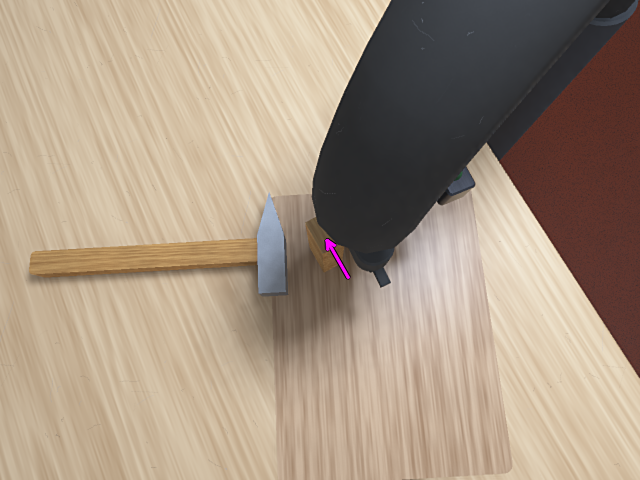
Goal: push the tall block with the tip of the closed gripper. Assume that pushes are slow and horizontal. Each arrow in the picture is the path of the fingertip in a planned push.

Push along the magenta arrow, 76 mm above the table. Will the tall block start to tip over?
Yes
